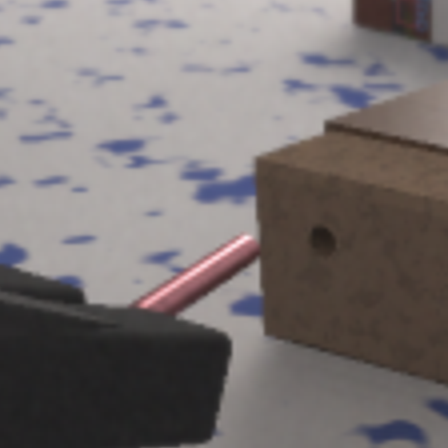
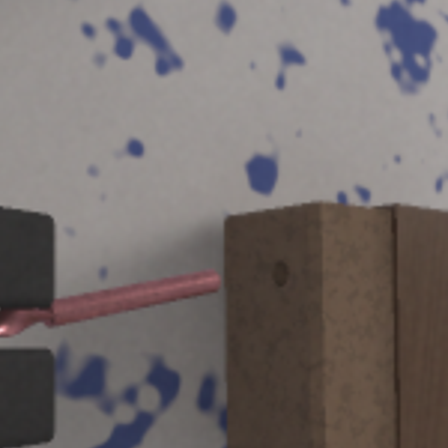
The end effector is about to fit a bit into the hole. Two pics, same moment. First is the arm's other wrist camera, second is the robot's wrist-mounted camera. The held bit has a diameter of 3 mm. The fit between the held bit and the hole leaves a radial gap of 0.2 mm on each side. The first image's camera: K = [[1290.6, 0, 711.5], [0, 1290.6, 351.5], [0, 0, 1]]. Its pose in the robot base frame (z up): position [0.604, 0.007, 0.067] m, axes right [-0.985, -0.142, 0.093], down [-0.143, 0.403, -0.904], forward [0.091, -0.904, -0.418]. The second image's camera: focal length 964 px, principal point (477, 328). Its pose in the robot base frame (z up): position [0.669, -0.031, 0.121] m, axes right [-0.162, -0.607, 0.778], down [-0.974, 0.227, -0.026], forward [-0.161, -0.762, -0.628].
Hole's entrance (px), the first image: (322, 242)
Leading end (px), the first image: (247, 248)
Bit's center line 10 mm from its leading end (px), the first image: (193, 284)
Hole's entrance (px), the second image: (280, 274)
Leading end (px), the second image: (214, 280)
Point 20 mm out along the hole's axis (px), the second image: (153, 266)
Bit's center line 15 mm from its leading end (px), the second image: (107, 302)
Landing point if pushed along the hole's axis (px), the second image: (298, 284)
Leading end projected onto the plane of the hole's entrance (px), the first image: (334, 210)
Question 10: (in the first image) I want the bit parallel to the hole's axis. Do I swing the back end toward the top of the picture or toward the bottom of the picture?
Up
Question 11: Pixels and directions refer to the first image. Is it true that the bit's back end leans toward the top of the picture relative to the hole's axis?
No
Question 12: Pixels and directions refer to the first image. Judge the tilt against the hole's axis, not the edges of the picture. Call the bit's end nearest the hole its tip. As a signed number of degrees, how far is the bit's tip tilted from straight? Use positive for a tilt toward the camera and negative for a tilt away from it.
-10°
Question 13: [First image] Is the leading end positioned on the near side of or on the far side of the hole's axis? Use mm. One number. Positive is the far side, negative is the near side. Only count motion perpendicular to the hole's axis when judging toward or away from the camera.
-3.4
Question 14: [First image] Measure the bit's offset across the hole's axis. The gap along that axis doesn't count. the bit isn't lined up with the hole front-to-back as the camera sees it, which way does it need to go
back, away from the camera
